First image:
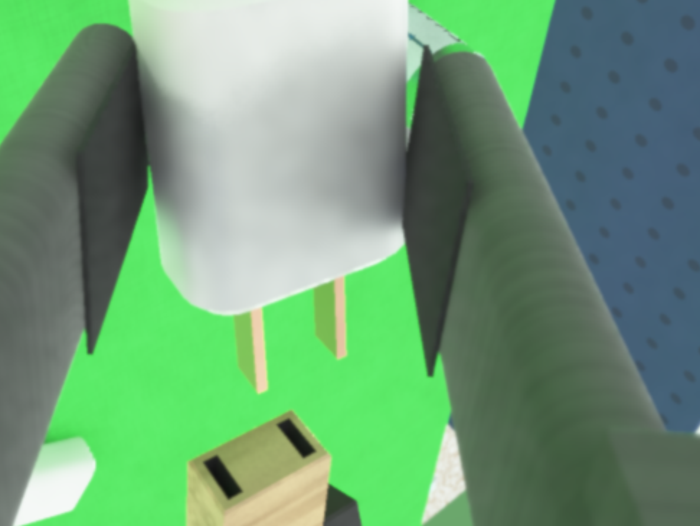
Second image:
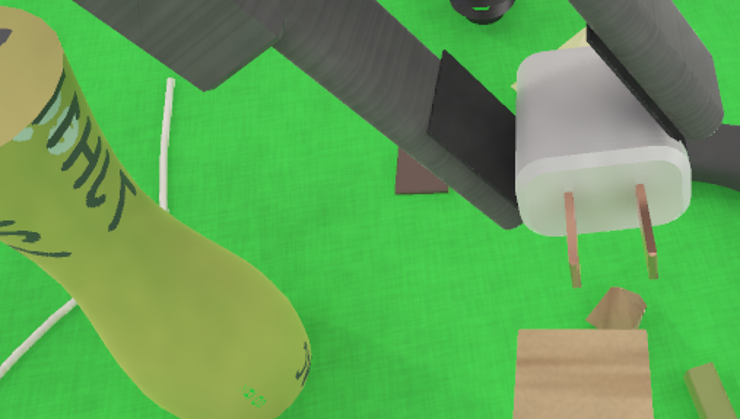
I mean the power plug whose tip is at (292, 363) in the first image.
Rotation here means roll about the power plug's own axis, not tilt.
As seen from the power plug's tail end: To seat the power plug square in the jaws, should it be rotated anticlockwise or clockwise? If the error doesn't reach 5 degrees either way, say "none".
Clockwise
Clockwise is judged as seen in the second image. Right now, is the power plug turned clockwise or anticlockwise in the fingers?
Clockwise
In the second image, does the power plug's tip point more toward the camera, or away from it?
Toward
